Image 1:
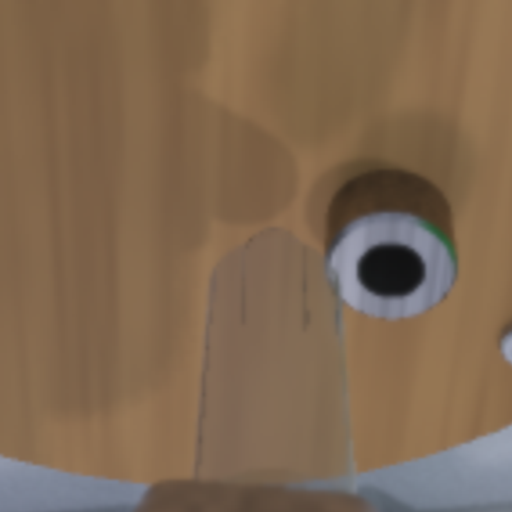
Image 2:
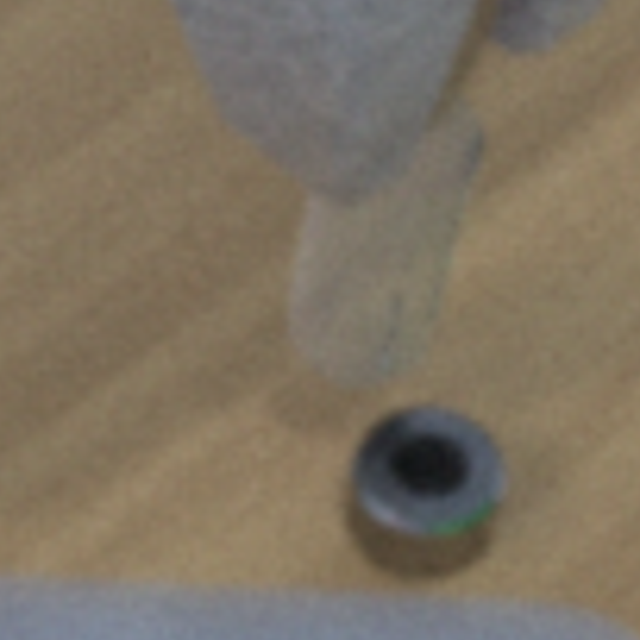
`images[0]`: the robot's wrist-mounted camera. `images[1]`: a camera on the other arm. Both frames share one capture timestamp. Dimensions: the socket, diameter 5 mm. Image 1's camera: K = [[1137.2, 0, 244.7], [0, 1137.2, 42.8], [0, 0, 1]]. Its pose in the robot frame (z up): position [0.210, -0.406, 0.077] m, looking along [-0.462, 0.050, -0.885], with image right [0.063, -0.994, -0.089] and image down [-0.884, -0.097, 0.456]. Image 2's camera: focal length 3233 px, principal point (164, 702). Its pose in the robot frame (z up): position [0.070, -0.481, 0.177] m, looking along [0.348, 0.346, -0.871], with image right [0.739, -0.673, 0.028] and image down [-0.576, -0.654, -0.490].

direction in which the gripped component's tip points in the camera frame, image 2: [-0.08, 0.45, 0.89]

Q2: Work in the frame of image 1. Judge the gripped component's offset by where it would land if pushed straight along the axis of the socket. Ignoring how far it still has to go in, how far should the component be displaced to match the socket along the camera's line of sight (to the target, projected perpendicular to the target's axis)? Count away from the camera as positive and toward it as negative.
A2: +1.8 mm

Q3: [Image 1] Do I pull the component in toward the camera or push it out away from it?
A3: Push it out away from the camera, 1.8 mm.
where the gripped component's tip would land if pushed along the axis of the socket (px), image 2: (349, 370)

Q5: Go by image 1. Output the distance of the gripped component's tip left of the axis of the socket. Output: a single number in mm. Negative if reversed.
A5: 8.3

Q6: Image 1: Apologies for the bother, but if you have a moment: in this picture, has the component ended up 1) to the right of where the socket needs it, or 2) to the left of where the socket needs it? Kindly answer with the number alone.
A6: 2
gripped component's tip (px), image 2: (349, 367)
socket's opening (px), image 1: (390, 270)
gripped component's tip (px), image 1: (274, 246)
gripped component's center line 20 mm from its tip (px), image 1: (273, 469)
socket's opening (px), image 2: (429, 465)
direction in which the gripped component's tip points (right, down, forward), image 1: [0.02, -0.46, 0.89]
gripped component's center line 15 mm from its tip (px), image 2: (381, 227)
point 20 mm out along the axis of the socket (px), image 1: (399, 498)
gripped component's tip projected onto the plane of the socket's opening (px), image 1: (274, 244)

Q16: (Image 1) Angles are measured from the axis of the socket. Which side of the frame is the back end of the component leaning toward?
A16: Right

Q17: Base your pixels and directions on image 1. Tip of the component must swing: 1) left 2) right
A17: 2
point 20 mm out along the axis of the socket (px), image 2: (465, 267)

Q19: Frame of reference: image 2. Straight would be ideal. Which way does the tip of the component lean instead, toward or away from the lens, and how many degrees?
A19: Away from the lens, 2°
